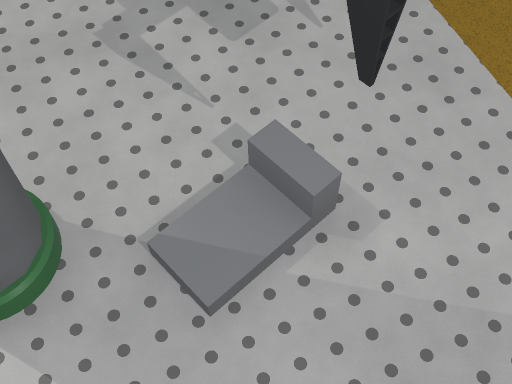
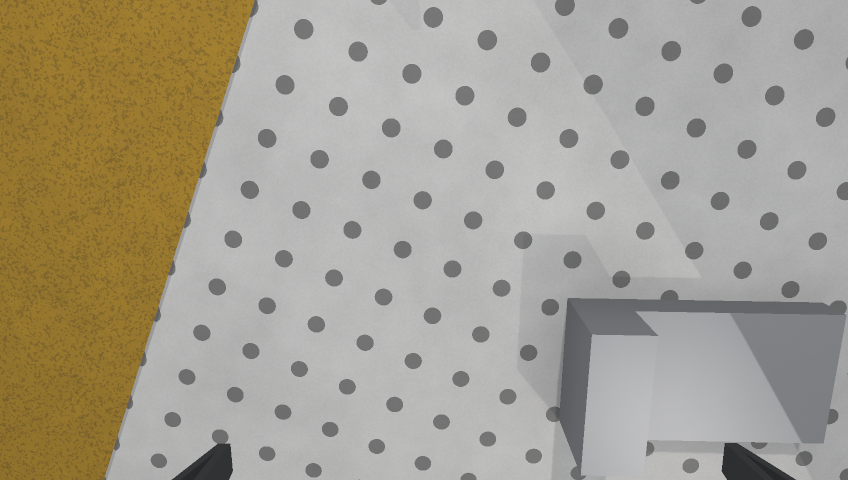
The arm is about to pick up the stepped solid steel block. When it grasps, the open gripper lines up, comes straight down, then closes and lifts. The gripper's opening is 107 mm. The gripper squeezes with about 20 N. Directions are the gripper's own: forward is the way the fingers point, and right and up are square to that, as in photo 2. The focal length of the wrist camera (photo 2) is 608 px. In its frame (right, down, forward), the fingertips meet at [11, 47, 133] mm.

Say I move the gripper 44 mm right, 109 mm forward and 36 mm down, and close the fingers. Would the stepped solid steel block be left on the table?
No.

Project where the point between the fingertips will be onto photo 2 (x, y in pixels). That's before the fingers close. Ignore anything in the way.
[566, 381]

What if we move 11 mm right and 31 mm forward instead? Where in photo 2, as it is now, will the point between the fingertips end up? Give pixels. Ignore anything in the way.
[510, 391]

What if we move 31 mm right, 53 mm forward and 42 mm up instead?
[572, 219]

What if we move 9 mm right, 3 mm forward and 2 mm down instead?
[513, 459]
